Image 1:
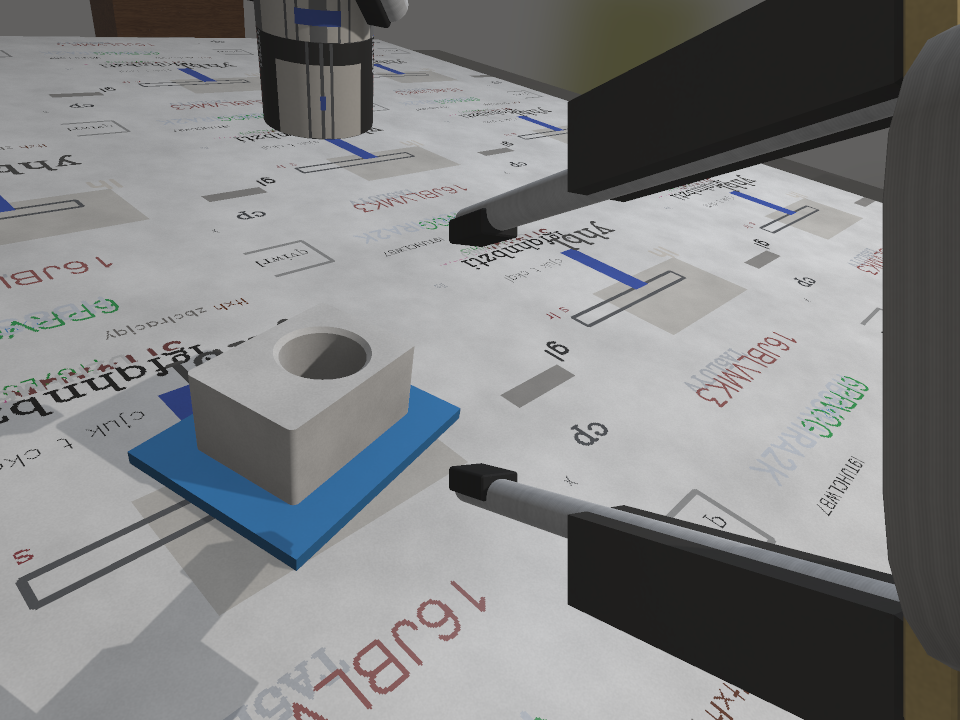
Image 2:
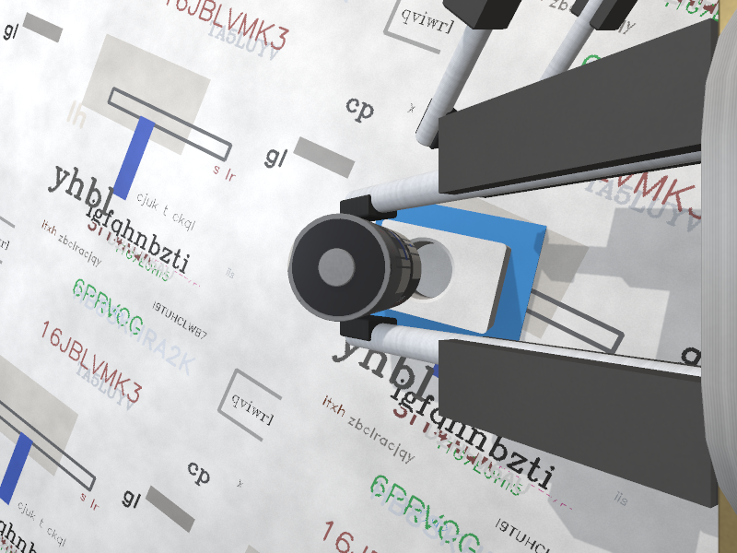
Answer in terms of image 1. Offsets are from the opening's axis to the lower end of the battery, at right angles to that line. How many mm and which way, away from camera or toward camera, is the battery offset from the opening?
4.1 mm toward the camera.
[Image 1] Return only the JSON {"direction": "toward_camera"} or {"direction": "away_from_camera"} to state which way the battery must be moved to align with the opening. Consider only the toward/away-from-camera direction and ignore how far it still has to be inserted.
{"direction": "away_from_camera"}
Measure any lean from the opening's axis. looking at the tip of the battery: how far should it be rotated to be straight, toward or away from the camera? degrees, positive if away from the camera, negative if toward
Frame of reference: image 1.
-4°
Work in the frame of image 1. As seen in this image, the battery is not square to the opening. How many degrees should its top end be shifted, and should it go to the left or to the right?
2 degrees, to the right
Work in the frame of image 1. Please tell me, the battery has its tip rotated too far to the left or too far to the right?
Too far to the right.
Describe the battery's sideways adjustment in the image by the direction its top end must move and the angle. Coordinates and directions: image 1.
Right, 2°
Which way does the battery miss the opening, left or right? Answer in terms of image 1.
left
